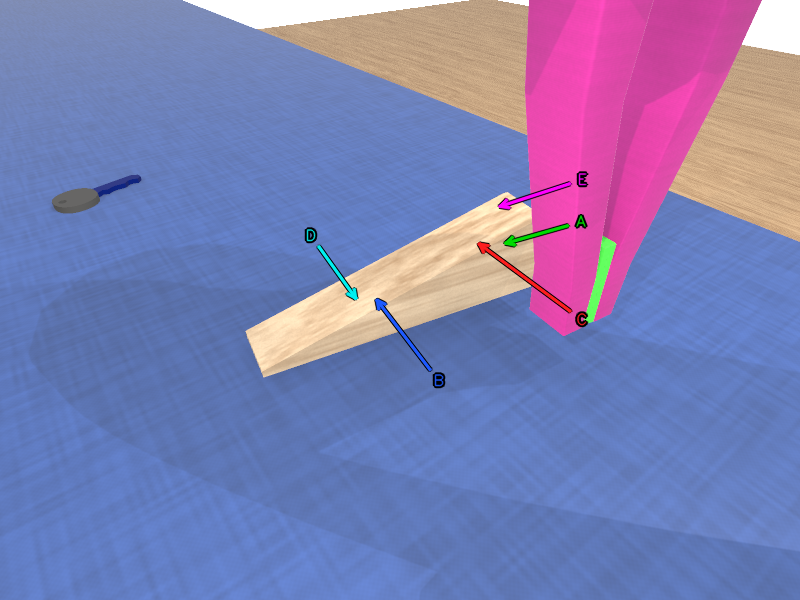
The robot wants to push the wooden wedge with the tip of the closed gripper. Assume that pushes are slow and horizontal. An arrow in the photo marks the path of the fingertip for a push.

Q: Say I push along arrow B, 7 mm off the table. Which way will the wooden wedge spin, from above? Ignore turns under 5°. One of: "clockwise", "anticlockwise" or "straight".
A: clockwise

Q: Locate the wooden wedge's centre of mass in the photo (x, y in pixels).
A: (433, 276)
